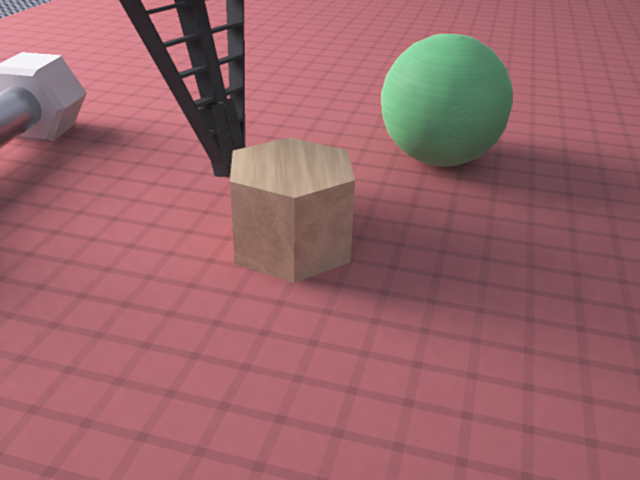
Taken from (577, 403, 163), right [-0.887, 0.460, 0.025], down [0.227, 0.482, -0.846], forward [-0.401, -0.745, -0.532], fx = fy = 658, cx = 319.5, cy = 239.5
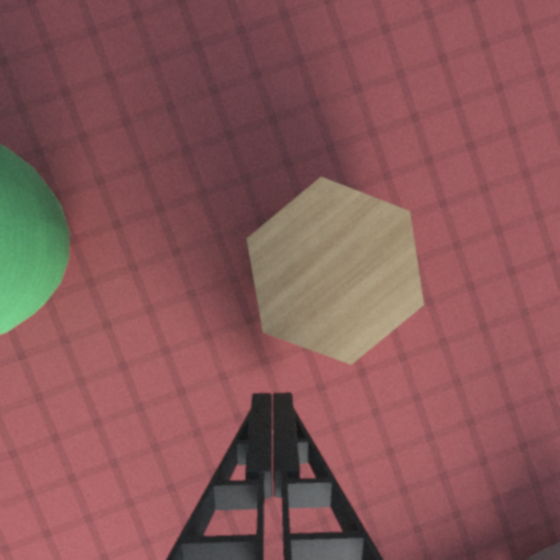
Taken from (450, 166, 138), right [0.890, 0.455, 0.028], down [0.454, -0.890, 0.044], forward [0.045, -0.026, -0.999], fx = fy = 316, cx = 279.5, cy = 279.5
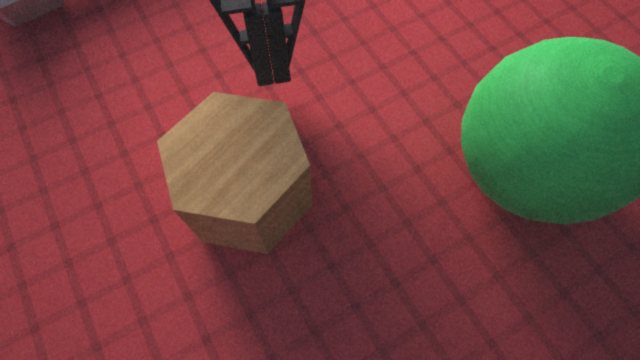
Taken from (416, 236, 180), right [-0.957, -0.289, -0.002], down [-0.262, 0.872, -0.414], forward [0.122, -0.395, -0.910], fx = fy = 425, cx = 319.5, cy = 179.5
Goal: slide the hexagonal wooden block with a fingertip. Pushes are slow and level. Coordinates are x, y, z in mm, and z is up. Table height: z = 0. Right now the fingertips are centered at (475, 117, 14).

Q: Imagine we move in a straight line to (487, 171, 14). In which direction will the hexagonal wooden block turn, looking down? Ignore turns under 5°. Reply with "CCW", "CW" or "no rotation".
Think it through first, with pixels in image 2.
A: The push goes from (272, 403) to (358, 297).
In image 2, it goes mostly up.
The center of mass is at (325, 271).
The push's line passes right of the center of mass.
Pushing up, right of the center of mass, turns it counterclockwise.
Answer: CCW
